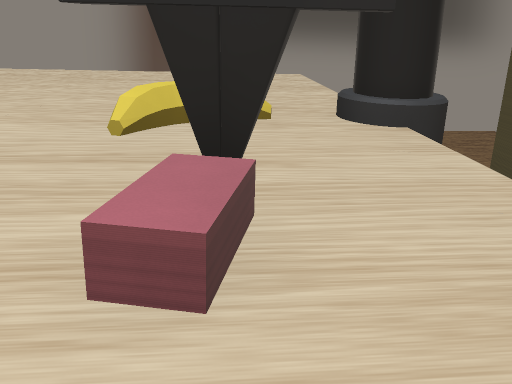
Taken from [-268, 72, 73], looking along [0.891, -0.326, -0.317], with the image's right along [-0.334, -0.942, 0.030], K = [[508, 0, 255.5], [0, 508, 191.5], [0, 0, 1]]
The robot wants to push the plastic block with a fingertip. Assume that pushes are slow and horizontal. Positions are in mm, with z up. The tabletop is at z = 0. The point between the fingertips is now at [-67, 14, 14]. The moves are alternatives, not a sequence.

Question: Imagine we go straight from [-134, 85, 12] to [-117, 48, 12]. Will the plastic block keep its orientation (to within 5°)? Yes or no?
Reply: No

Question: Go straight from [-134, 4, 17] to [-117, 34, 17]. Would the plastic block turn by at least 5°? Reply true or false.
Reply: false

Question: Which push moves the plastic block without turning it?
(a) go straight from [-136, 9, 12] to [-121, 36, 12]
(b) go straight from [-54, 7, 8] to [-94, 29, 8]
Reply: (b)

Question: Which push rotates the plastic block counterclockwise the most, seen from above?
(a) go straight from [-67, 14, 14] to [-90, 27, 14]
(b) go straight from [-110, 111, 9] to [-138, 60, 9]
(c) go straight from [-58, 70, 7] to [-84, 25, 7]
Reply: (b)

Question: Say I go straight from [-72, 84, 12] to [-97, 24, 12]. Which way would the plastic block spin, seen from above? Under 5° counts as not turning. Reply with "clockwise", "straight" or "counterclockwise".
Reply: clockwise
